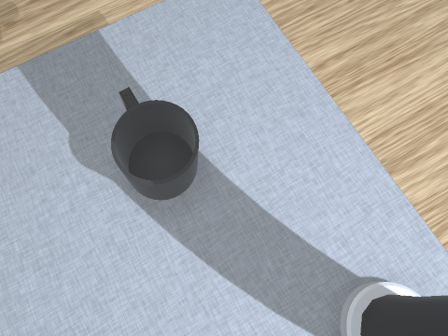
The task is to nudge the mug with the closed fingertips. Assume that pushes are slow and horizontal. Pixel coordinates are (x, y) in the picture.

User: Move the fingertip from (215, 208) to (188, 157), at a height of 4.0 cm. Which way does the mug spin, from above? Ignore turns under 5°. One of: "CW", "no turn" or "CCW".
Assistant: CCW

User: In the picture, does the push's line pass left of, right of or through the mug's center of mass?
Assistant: Right of it

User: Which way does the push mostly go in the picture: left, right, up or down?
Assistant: up
